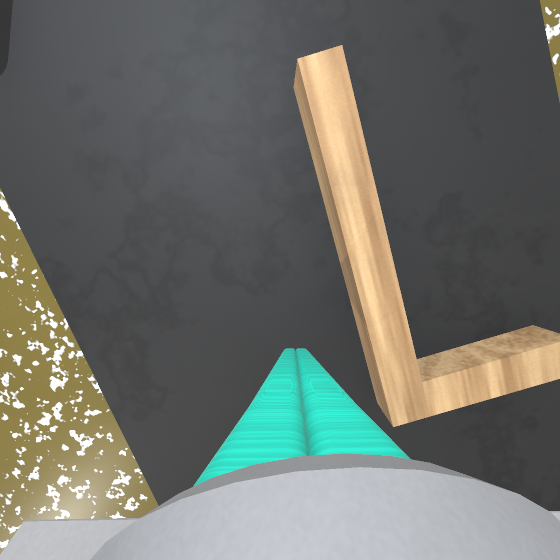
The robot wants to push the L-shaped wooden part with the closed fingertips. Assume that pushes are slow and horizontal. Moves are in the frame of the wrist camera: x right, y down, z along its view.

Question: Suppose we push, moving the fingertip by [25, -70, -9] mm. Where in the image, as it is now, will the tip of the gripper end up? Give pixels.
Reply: [361, 179]

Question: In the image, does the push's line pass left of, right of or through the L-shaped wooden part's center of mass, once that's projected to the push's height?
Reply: Left of it

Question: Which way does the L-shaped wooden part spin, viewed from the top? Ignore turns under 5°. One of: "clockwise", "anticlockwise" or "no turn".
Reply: clockwise

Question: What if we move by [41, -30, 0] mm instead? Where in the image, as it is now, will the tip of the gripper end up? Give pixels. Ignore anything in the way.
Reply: [393, 281]

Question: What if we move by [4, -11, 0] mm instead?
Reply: [303, 326]
